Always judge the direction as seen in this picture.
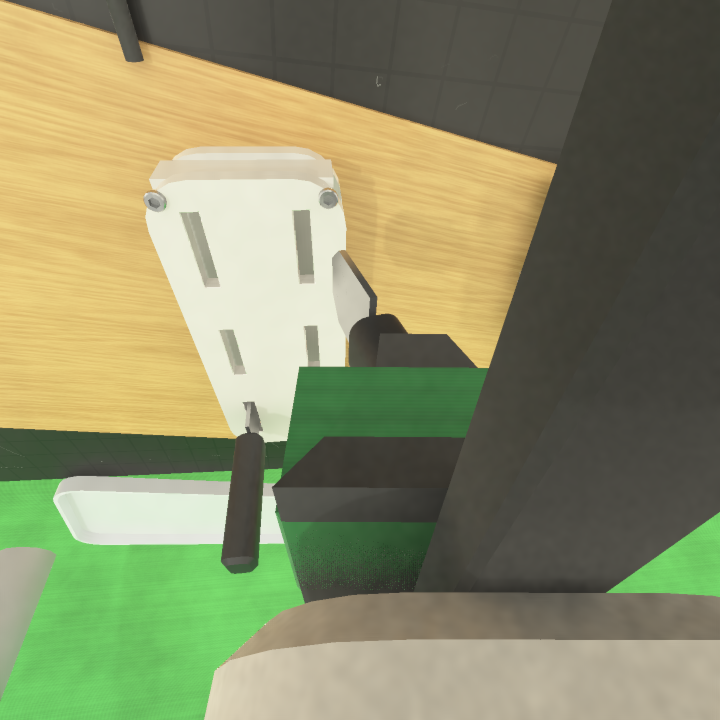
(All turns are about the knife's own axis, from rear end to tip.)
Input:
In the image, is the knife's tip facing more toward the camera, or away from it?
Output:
away
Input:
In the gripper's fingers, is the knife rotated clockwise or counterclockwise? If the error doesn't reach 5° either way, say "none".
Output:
none
